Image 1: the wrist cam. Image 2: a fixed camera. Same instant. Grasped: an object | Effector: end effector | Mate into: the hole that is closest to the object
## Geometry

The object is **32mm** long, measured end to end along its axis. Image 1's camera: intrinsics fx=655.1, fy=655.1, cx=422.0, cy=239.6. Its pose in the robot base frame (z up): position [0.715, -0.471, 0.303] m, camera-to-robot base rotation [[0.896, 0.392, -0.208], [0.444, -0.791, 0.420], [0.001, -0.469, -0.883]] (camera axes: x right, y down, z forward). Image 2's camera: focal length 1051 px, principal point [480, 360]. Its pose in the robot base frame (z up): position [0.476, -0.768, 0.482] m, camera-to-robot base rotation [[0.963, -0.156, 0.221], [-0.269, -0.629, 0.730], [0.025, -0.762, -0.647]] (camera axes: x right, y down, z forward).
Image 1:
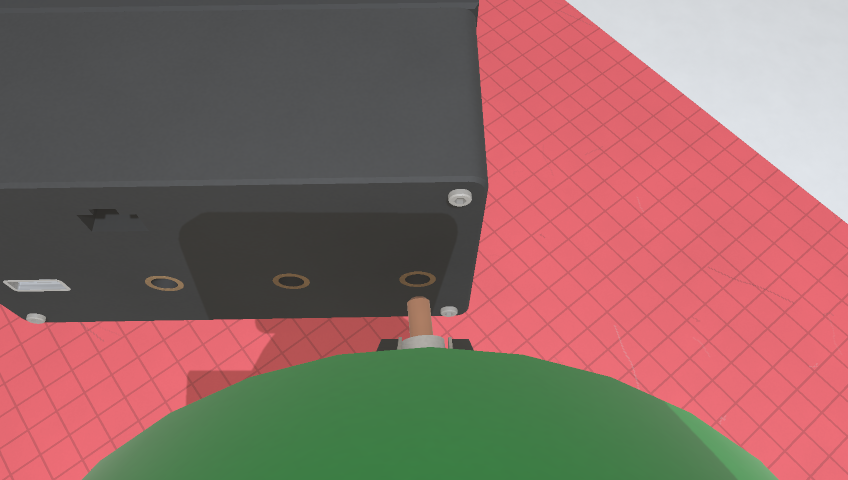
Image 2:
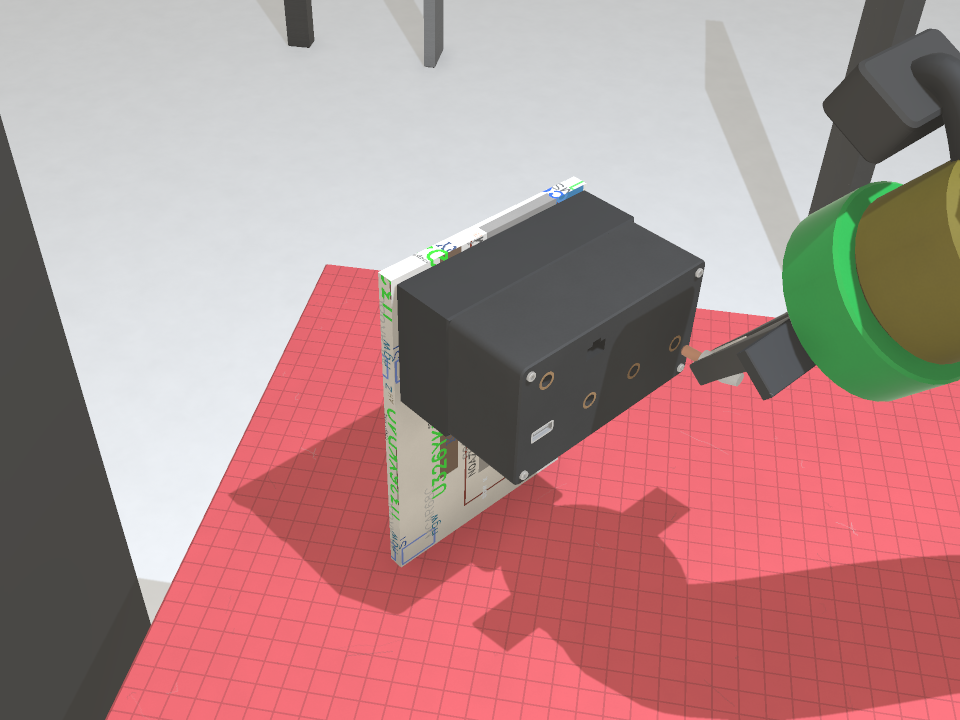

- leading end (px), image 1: [418, 299]
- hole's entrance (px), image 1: [417, 279]
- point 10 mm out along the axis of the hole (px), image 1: [418, 317]
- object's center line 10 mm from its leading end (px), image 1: [421, 338]
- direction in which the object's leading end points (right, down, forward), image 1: [-0.10, -0.88, 0.46]
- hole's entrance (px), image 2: [674, 343]
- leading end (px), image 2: [683, 349]
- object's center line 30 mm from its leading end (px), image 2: [735, 377]
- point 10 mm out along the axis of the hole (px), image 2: [691, 353]
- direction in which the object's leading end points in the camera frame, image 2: [-0.74, -0.46, 0.49]
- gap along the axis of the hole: 5.3 mm
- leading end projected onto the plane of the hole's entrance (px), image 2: [674, 343]
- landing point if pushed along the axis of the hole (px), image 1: [417, 279]

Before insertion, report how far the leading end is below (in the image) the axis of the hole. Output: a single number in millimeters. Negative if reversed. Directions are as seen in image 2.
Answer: +0.2

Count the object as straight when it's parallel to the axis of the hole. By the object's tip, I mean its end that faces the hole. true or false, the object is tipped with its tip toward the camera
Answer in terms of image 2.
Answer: true

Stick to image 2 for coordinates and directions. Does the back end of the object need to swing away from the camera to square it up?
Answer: No

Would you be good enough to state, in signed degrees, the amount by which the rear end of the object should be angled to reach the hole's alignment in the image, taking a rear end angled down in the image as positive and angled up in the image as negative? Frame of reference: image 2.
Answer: +2.5°

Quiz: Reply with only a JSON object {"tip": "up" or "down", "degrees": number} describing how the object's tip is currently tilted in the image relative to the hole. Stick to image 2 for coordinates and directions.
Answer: {"tip": "down", "degrees": 2.5}

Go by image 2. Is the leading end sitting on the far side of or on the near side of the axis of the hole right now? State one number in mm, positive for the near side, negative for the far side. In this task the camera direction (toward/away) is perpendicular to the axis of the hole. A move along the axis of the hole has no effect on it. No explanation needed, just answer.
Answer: -0.2

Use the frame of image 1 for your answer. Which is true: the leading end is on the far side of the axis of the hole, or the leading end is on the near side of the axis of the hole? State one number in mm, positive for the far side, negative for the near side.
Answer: +0.3
